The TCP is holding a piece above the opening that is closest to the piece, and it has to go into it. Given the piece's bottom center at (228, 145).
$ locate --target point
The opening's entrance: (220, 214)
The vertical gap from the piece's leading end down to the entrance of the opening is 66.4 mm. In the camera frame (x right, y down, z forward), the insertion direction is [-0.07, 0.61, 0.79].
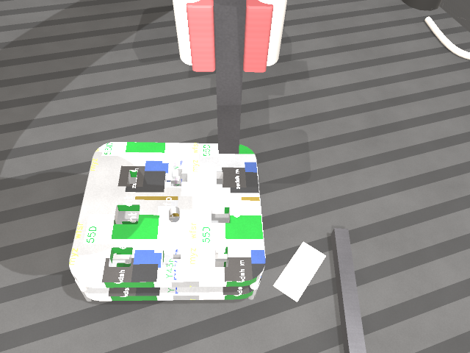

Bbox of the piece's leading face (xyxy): [218, 137, 238, 154]
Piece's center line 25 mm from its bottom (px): (228, 113)
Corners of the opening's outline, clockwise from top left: (211, 206), (229, 207), (230, 222), (211, 222)
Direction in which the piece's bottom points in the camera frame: [-0.02, 0.49, 0.87]
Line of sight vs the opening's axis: 33 degrees
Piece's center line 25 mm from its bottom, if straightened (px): (231, 107)
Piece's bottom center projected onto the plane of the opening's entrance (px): (222, 218)
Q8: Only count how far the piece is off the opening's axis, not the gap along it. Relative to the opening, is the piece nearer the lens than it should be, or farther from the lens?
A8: Nearer
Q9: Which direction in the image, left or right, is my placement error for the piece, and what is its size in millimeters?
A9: Right, 1.3 mm
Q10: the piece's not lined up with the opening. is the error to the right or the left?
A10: to the right
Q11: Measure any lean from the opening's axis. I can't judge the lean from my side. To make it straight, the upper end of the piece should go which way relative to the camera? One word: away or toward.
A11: away
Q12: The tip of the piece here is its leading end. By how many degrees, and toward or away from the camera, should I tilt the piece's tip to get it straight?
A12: 9 degrees, toward the camera.
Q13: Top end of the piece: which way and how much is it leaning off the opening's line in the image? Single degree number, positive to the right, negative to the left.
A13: -2°
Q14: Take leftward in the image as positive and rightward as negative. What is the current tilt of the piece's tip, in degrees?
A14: -2°
